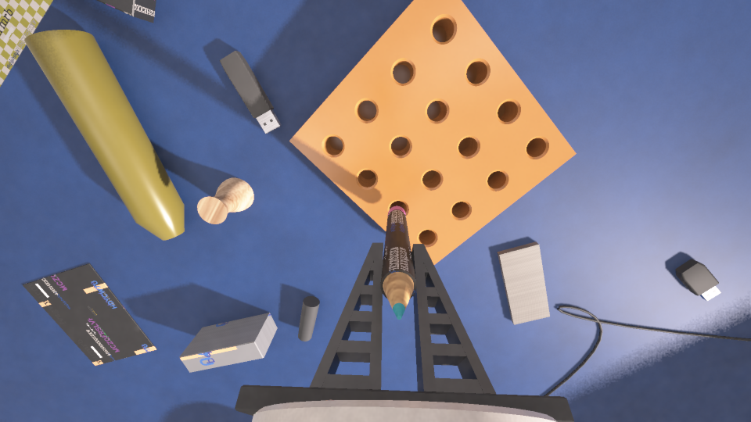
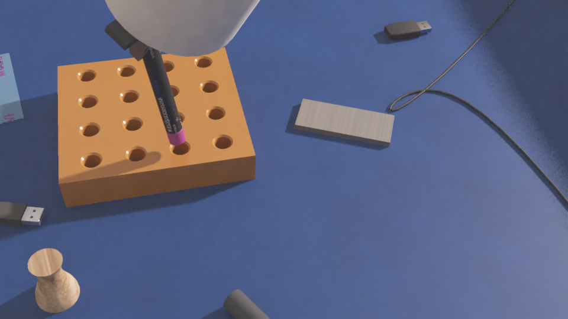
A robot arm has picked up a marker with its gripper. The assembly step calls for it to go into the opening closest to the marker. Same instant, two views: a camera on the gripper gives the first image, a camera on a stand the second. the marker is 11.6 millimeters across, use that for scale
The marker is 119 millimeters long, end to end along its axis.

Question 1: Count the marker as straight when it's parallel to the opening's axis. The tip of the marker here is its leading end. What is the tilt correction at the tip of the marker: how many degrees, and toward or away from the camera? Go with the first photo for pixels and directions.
8.8° toward the camera
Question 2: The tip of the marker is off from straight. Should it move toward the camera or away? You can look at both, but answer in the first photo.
toward
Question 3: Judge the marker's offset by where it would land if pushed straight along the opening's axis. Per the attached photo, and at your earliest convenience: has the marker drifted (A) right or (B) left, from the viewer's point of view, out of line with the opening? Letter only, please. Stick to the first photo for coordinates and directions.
B
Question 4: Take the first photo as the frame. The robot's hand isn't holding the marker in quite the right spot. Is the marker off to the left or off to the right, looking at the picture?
It's off to the left.
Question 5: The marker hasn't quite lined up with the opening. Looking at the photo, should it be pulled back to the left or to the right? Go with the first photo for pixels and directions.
It should be pulled back to the right.
